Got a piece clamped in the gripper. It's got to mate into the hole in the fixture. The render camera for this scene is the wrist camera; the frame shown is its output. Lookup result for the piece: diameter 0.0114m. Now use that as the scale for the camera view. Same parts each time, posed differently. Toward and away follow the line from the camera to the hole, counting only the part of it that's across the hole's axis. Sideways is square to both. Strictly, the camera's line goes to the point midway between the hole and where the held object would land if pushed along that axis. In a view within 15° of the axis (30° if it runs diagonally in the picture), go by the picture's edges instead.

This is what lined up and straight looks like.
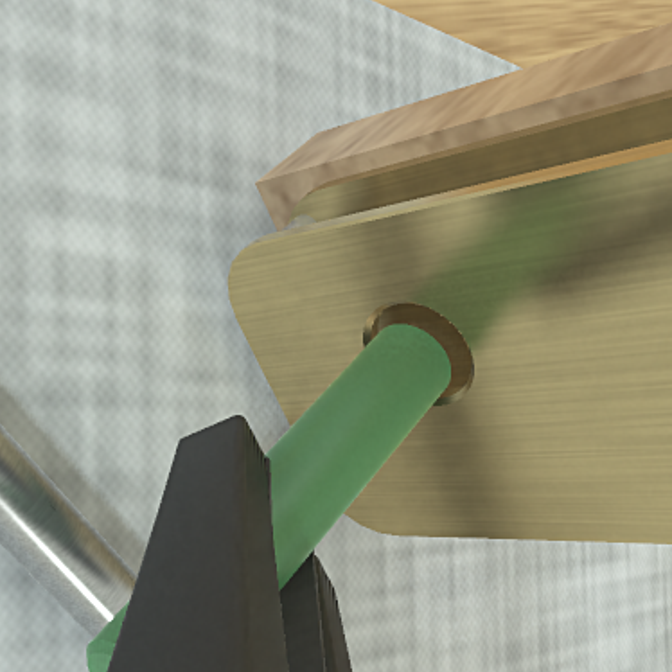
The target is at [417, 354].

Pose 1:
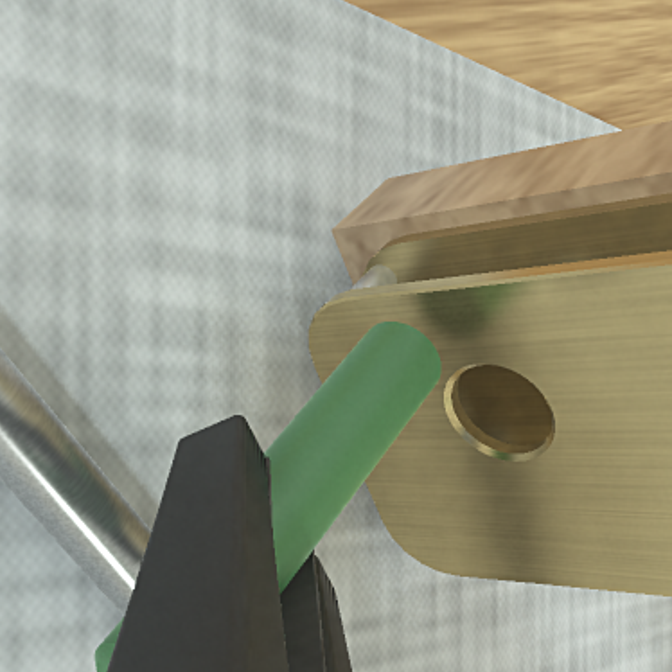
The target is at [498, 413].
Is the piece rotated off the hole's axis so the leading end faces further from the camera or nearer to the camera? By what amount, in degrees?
2 deg further
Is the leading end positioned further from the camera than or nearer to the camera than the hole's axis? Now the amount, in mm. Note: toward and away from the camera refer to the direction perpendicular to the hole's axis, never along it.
4.0 mm nearer
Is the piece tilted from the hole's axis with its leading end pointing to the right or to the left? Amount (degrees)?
2 deg left

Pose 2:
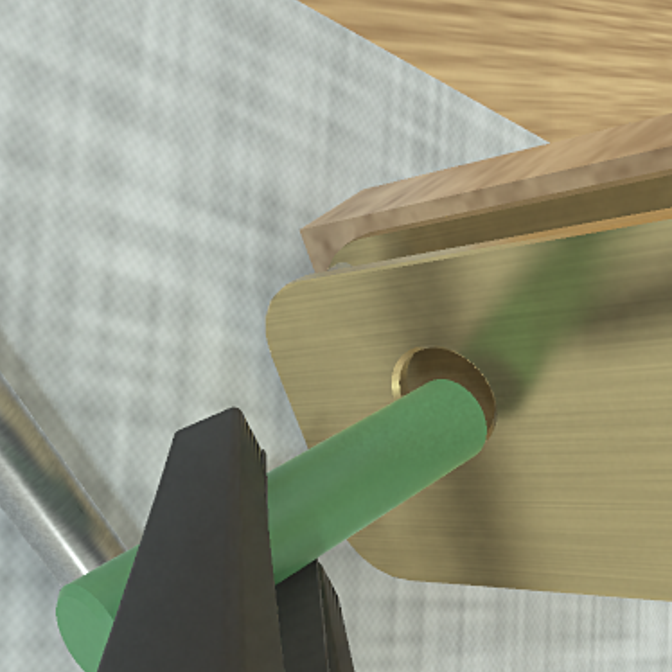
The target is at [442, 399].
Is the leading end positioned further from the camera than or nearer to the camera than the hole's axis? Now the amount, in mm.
3.0 mm nearer
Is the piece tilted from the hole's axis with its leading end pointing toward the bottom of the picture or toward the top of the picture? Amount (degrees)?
9 deg down

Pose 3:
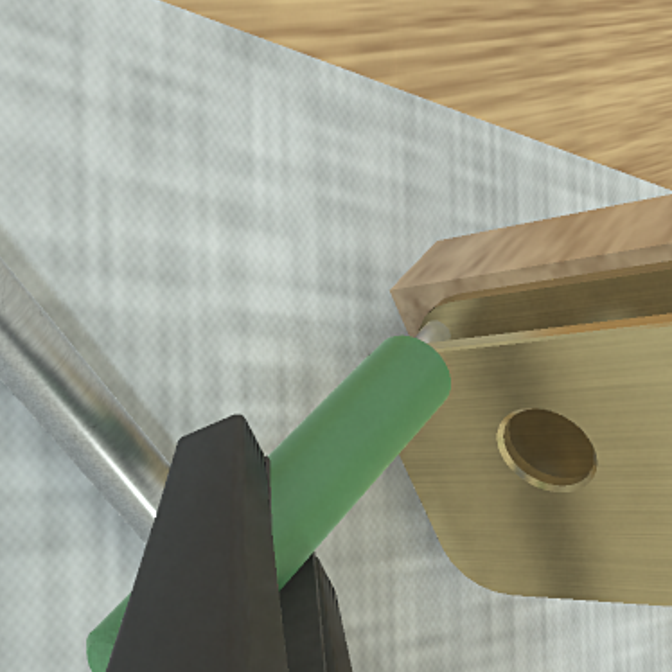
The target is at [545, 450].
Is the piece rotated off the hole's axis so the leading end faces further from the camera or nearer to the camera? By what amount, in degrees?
3 deg further
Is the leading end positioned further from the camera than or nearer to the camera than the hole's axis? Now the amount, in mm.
20.2 mm nearer

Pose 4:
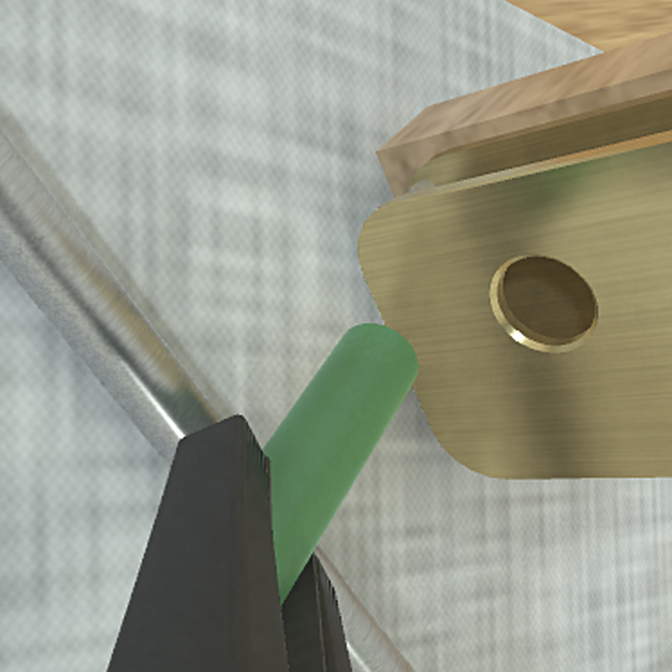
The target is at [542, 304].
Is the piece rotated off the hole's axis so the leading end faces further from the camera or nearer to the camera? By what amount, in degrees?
7 deg further
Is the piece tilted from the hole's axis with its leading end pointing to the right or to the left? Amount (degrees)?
6 deg left

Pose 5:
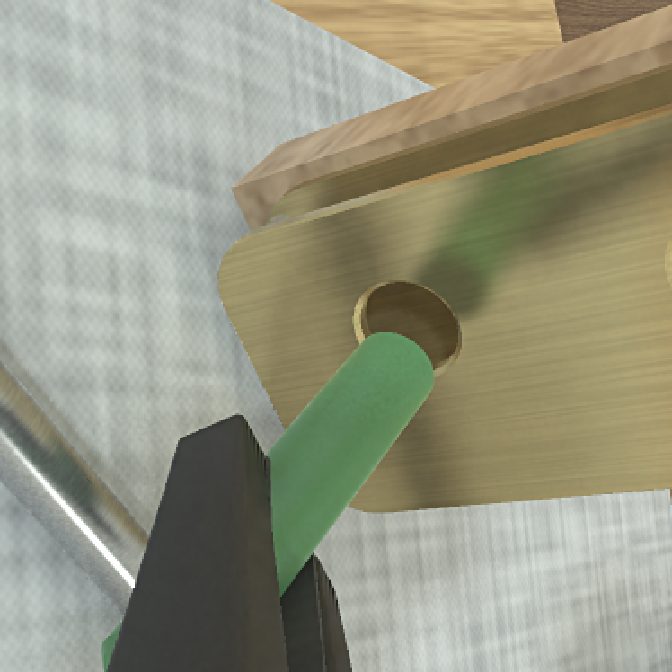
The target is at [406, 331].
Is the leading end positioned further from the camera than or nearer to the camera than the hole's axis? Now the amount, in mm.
2.3 mm nearer
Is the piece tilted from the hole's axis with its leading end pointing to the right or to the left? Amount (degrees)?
2 deg right

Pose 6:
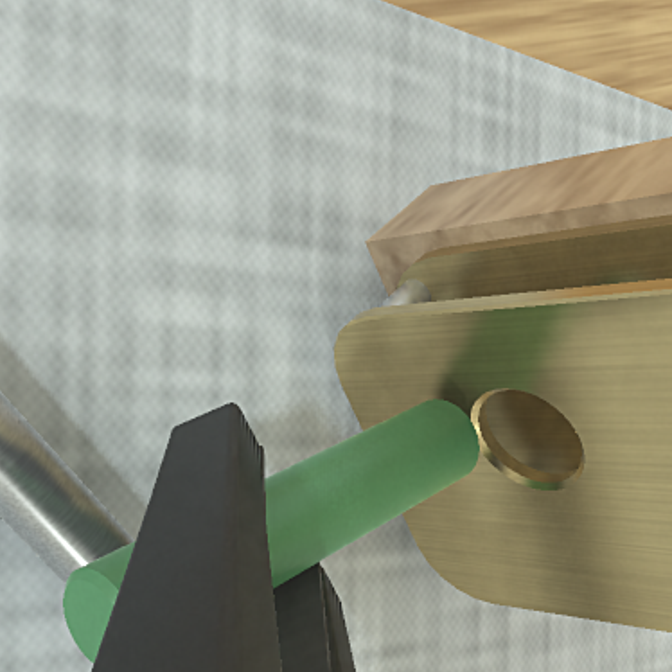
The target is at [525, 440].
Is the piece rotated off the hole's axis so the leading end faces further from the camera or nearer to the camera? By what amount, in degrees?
14 deg further
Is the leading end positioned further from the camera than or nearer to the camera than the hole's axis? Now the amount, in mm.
6.4 mm further
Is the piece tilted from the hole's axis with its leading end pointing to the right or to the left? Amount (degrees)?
12 deg right

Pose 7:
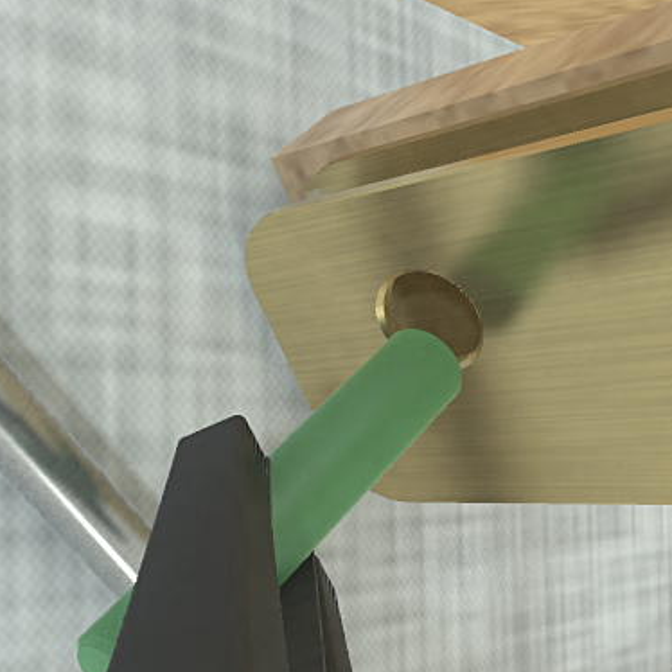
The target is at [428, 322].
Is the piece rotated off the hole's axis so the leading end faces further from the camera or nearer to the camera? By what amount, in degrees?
1 deg nearer
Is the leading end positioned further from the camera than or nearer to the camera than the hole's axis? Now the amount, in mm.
1.6 mm nearer
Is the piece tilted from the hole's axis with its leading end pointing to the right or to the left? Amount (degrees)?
2 deg right
